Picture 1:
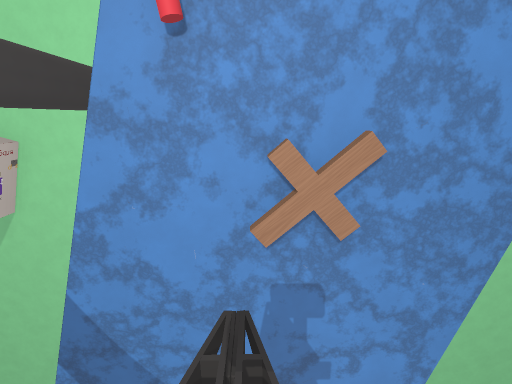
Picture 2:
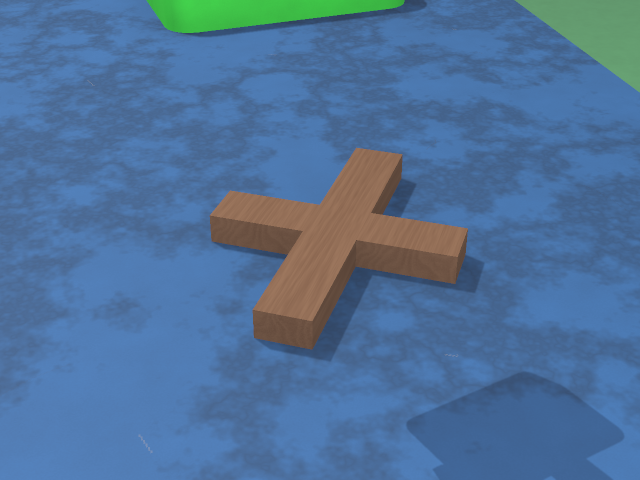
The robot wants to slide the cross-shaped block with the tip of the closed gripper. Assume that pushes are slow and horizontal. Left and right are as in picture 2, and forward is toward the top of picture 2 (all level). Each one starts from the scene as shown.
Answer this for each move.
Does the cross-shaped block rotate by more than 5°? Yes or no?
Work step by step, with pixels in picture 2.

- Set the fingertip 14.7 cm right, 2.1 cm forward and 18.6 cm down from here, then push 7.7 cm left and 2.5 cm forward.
Center of mass: (337, 235)
Path: (511, 269) to (354, 242)
The line of the push goes through the center of mass.
That leaves almost no lever to turn it.
Answer: No

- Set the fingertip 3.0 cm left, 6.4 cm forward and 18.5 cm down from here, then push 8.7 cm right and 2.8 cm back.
Center of mass: (337, 235)
Path: (166, 221) to (330, 249)
Looking along the push, its line passes 1.3 cm right of the center of mass.
Pushing on the right turns it counterclockwise.
Answer: Yes
